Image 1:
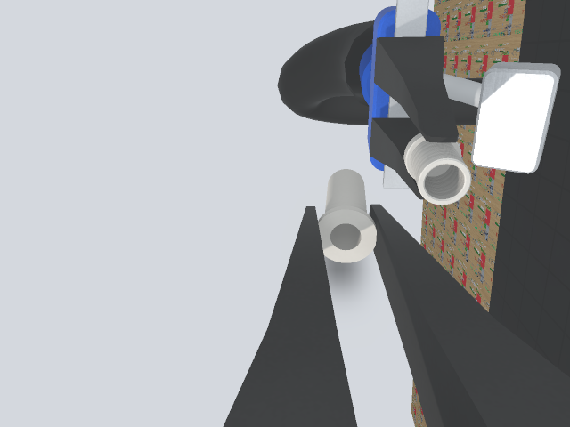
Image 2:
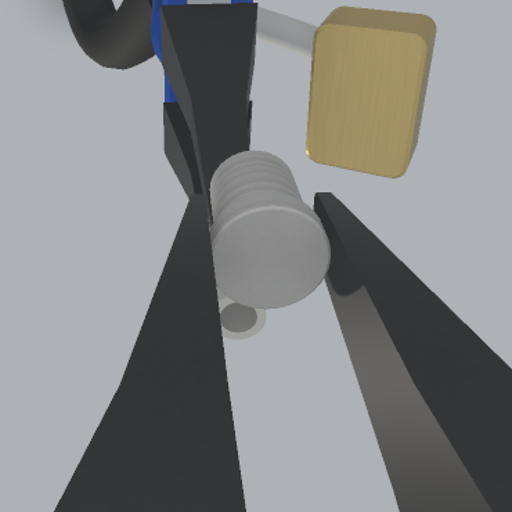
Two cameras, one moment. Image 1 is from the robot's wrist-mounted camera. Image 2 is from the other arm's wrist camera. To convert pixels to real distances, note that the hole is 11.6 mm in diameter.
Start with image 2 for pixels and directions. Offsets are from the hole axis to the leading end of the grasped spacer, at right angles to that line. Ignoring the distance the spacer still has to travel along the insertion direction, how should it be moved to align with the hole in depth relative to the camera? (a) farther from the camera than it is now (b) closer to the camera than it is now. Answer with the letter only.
b

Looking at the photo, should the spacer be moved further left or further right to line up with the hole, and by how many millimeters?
Further right, 7.1 mm

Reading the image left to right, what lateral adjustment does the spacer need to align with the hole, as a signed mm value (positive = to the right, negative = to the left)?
+7.1 mm

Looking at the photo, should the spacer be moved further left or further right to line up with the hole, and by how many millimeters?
Further right, 7.1 mm
